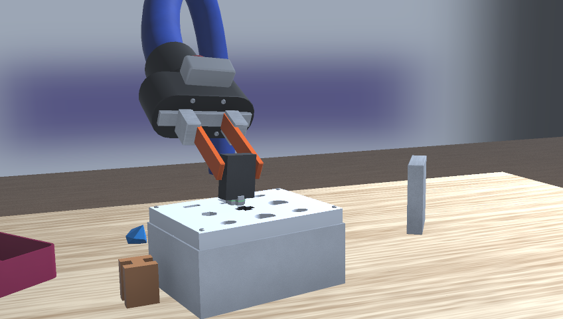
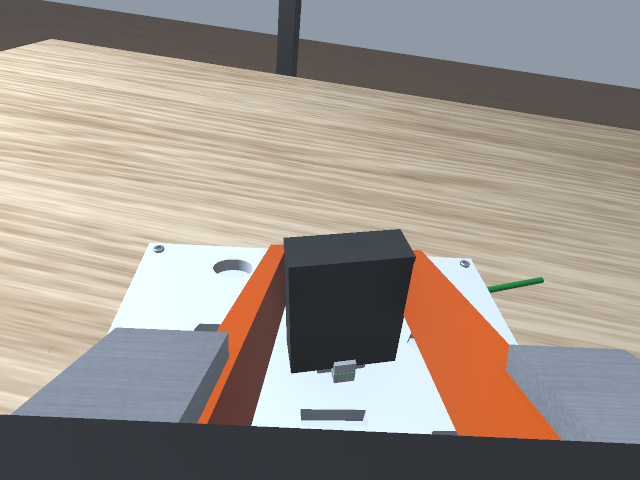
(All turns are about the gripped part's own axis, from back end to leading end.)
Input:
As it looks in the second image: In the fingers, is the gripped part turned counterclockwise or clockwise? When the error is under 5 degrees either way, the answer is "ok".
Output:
counterclockwise
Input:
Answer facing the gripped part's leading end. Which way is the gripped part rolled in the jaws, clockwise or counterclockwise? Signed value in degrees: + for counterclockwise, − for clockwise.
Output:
-11
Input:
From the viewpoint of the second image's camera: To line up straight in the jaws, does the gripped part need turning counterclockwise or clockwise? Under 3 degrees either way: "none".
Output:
clockwise
